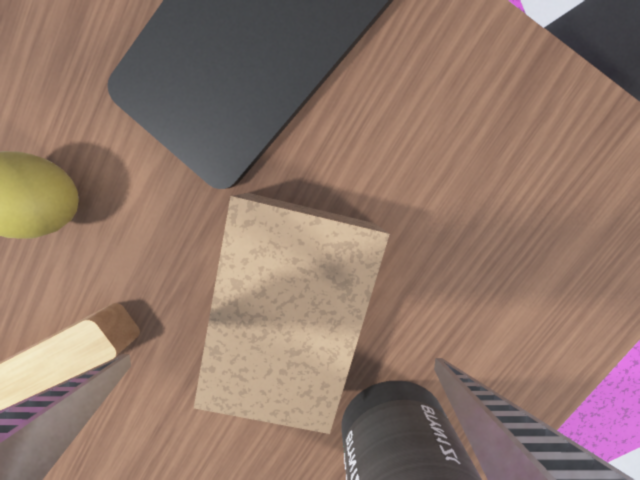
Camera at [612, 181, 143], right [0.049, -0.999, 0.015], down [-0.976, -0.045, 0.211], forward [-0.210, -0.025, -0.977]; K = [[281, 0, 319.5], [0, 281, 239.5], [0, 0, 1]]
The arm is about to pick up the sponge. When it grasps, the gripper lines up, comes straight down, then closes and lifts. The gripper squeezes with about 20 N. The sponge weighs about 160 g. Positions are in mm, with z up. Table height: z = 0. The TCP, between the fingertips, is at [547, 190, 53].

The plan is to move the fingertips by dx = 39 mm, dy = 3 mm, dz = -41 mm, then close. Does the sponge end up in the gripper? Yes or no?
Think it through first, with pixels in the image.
Open fingertips: [172, 231] and [403, 236]
Their height above the table: 13 mm
Way in: clear.
The fingers overlap it by 16 mm from their tips.
Width at the pads: 67 mm
Once gripped, the pads press on it about 10° from head-on.
Weight: about 160 g
Center of mass: [288, 312], 40 mm horizontally from the middle of where it's gripped
The pads can hold that.
Answer: Yes

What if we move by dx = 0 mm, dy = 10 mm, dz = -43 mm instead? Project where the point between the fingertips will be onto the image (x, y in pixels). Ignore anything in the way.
[273, 307]

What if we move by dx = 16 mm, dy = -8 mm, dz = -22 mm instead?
[308, 294]

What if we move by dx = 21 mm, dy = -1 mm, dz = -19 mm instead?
[292, 288]
